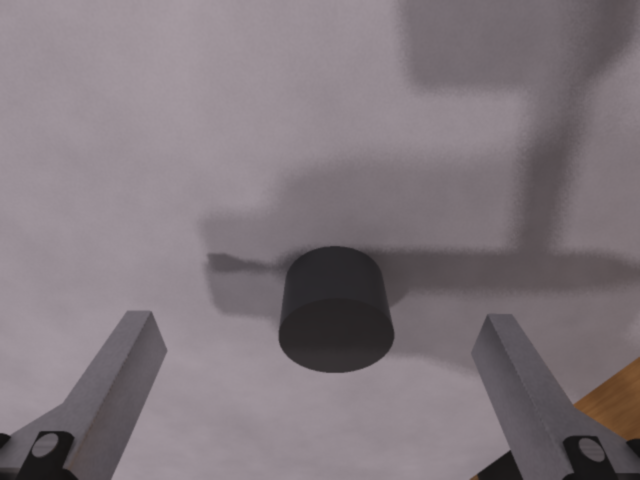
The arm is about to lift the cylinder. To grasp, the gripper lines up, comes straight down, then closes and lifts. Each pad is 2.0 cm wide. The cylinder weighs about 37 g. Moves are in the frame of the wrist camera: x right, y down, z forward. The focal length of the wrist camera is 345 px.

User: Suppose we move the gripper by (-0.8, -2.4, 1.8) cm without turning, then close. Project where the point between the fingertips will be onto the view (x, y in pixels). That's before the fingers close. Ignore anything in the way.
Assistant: (298, 256)

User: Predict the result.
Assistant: A finger catches its edge, and pushes it aside.
